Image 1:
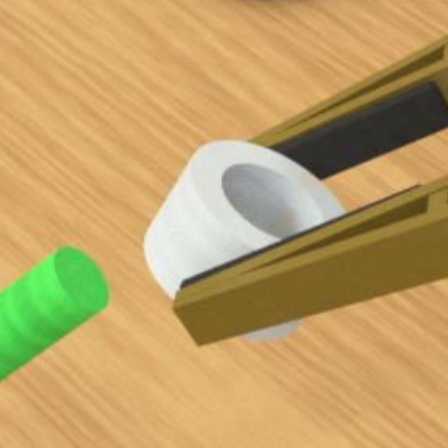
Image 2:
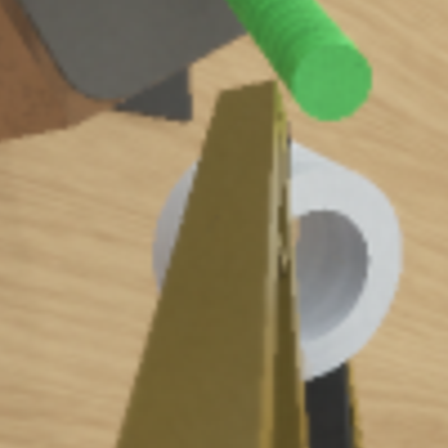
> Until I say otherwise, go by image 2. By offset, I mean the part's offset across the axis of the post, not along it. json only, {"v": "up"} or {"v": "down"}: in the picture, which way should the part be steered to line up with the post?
{"v": "up"}
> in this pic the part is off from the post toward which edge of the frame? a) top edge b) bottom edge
b
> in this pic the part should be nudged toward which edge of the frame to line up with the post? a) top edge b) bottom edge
a
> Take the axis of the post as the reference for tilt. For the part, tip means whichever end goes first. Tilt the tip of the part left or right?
Right
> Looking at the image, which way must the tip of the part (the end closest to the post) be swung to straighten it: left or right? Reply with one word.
right
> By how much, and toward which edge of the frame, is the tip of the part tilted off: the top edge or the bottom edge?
3° toward the bottom edge
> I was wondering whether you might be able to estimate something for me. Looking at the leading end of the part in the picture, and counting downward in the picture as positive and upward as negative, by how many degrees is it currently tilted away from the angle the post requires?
+3°
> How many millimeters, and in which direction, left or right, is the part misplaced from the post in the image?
9.2 mm, left
